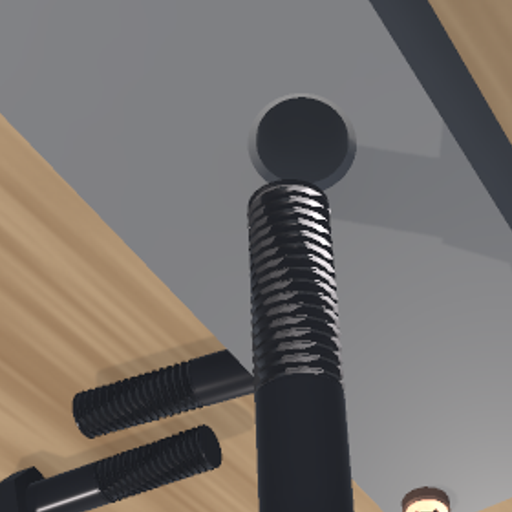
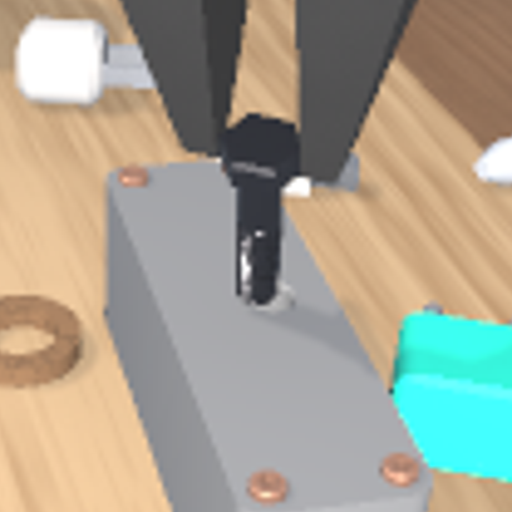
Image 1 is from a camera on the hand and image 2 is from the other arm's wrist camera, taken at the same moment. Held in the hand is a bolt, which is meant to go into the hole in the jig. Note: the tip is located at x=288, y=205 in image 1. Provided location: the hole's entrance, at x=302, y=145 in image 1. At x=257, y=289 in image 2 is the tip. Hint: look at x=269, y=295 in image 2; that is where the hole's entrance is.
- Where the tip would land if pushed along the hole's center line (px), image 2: x=255, y=305
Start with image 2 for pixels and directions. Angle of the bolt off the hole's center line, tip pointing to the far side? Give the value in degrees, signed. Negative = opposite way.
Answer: +19
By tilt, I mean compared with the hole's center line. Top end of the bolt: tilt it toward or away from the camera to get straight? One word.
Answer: away
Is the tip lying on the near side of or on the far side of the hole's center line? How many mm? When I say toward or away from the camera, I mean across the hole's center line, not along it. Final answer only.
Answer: 3.7 mm to the near side
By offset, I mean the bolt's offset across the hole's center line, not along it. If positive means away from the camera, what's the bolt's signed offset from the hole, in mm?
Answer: -3.7 mm
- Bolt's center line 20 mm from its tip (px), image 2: x=259, y=220
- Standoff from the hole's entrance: 3.6 mm
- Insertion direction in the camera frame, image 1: [0.00, -0.72, 0.70]
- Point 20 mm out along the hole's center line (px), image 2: x=278, y=203
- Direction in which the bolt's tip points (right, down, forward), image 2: [0.10, 0.45, 0.89]
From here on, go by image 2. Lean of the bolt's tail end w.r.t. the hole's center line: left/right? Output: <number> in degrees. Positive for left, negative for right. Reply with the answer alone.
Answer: +2
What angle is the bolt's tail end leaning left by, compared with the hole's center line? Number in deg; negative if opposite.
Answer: +2
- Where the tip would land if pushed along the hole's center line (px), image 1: x=288, y=185
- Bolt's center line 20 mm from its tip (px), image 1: x=299, y=389
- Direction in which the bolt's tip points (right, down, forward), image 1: [-0.06, -0.91, 0.42]
